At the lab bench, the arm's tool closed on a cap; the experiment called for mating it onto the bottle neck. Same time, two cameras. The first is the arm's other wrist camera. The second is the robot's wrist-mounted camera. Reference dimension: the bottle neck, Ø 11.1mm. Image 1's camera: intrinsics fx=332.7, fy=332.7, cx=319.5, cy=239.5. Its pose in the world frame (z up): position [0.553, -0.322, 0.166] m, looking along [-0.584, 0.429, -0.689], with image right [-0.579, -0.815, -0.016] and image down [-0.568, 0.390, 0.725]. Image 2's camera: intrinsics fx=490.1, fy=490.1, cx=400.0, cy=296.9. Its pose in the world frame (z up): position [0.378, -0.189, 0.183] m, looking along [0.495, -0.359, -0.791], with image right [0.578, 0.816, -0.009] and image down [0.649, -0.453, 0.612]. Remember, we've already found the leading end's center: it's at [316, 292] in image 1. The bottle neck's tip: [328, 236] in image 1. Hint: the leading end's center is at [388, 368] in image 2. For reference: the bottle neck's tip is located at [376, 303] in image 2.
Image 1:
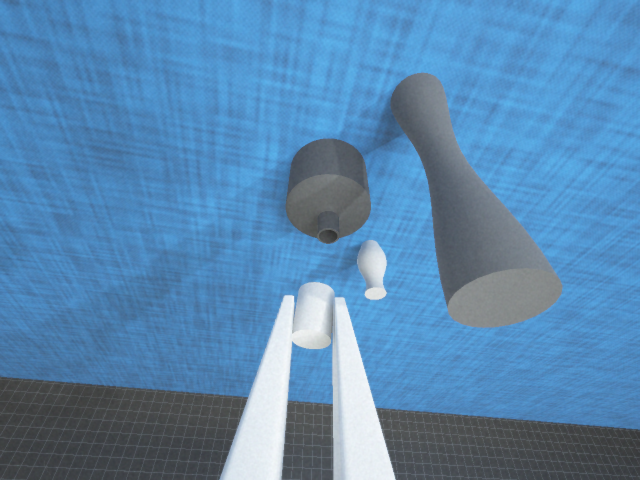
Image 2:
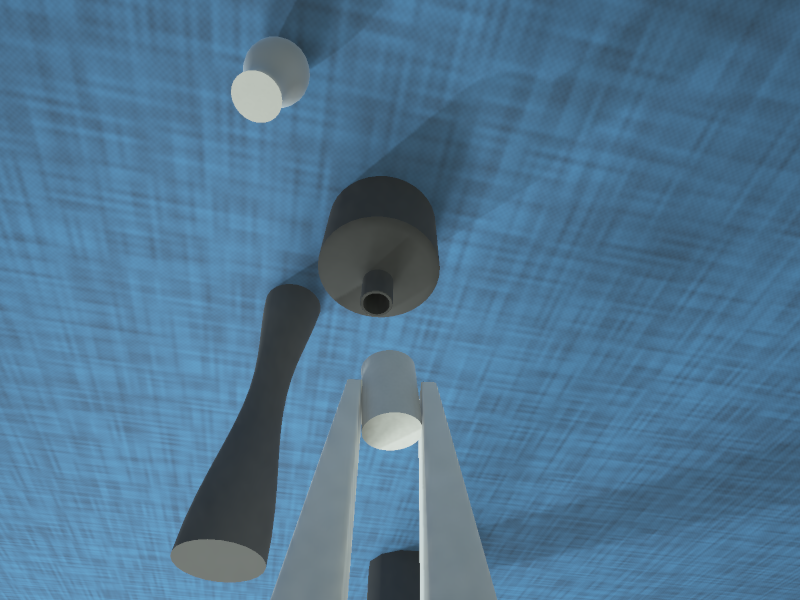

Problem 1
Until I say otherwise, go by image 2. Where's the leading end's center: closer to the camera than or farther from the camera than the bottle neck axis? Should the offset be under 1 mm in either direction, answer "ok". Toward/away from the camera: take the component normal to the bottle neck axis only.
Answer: Closer
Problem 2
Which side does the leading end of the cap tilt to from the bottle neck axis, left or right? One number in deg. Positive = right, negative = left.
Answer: -4
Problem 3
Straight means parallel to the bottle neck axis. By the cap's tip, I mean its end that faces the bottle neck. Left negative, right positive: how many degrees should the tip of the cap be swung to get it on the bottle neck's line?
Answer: 4°
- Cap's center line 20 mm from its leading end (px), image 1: [311, 335]
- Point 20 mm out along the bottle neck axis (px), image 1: [328, 268]
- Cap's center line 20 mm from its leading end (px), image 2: [392, 426]
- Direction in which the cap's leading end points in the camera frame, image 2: [-0.07, -0.62, 0.78]
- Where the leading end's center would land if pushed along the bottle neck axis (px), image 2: [390, 300]
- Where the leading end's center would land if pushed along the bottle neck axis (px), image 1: [318, 238]
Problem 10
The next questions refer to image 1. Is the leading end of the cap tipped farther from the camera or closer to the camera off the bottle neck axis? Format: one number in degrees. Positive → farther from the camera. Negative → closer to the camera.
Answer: 0
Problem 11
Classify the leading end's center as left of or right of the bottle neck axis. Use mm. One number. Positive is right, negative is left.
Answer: -4.9
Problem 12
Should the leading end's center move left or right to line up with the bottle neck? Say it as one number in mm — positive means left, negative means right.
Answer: -4.9
